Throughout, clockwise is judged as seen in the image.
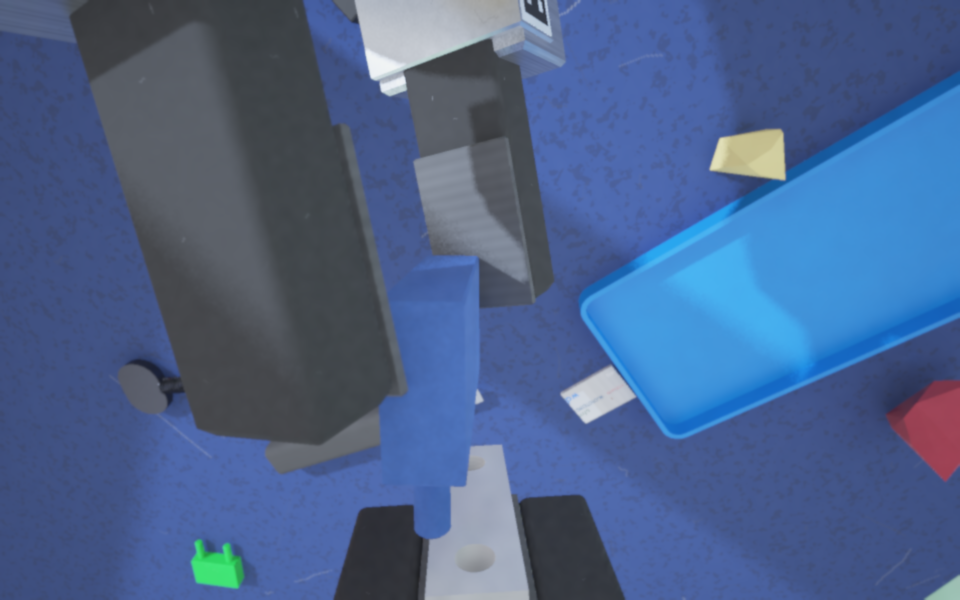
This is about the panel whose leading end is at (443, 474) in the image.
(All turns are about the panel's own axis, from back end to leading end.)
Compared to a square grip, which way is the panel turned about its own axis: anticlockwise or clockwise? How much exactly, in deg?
anticlockwise, 25°
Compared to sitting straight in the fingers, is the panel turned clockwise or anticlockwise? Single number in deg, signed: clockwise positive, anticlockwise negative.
-25
